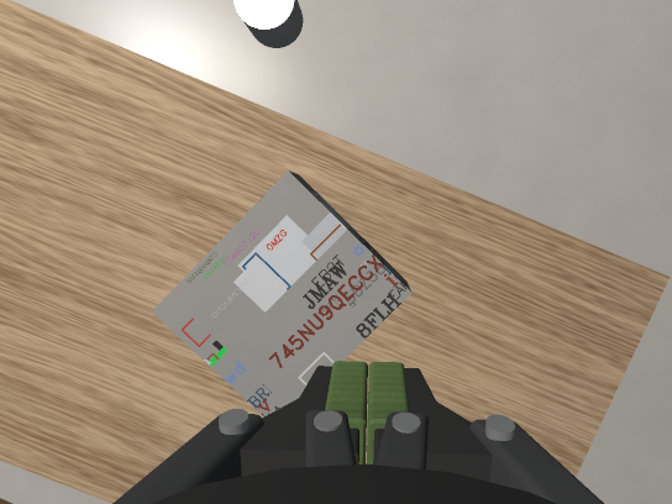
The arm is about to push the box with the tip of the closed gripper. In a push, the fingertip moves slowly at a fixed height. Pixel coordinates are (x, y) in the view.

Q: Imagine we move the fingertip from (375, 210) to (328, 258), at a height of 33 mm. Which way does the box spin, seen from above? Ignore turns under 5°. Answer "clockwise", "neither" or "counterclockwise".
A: neither
